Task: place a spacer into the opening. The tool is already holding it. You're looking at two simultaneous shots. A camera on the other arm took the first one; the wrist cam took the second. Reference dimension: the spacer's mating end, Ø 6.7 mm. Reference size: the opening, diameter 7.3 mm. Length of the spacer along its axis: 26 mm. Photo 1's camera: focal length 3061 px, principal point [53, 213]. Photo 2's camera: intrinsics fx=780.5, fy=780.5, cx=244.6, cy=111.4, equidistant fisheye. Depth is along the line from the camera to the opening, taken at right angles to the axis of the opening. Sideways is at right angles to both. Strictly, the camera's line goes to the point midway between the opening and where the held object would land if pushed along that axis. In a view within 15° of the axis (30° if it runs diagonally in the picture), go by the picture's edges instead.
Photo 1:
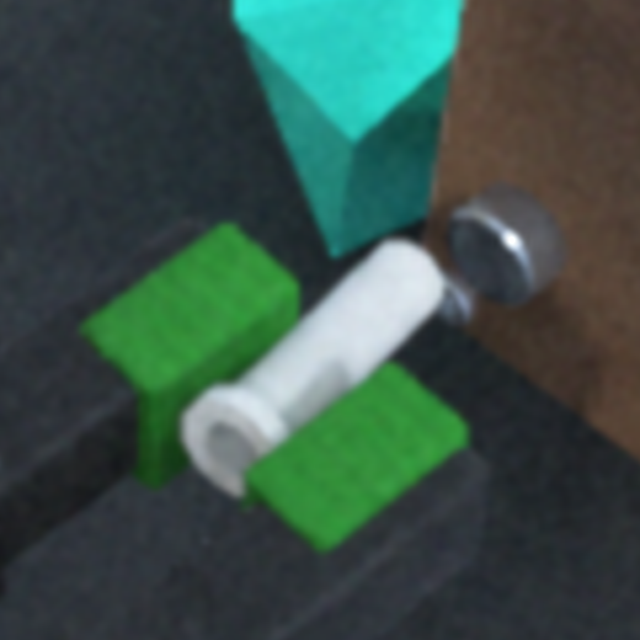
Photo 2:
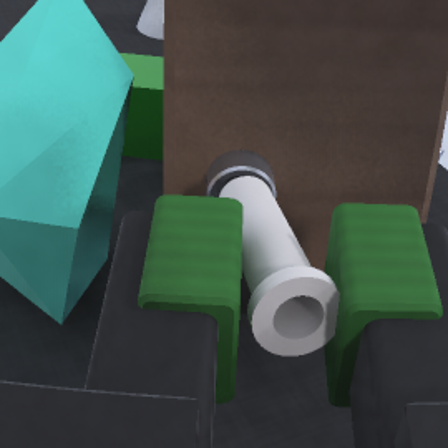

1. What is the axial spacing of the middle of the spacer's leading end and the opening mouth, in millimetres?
10.7

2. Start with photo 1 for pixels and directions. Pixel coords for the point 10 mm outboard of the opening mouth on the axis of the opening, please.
[409, 323]

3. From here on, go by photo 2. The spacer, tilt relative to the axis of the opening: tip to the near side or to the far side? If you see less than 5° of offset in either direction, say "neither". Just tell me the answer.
far side

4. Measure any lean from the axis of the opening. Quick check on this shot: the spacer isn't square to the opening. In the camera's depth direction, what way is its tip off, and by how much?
Away from the camera, 7°

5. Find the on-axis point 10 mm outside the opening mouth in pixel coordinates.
[244, 240]

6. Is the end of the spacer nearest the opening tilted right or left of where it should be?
left

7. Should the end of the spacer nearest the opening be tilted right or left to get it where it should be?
right

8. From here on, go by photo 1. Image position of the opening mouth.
[486, 260]

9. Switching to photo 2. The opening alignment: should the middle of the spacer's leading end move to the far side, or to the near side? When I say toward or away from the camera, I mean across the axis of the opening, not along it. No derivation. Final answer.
far side

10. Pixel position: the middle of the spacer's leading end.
[244, 201]

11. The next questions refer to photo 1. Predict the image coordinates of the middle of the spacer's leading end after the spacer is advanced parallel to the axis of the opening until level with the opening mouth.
[492, 208]

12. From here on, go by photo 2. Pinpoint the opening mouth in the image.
[241, 197]

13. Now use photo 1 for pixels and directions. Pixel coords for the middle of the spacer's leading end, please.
[408, 276]

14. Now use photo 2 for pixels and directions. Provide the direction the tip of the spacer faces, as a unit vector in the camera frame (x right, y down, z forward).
[-0.19, -0.32, 0.93]

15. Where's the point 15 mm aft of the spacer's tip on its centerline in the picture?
[272, 261]

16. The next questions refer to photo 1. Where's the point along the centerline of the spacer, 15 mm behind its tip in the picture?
[308, 373]

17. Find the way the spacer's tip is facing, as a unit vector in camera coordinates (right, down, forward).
[0.60, -0.50, 0.62]

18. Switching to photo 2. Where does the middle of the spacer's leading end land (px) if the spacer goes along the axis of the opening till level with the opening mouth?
[241, 157]

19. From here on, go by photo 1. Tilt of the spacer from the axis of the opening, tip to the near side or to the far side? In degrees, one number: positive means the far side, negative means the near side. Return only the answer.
11

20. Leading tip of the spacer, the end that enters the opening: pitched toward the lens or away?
Away

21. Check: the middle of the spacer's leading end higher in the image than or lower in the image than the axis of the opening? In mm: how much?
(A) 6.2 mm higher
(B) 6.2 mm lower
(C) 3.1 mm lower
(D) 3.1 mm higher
D

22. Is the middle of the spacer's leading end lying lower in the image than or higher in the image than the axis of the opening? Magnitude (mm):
3.1 mm higher
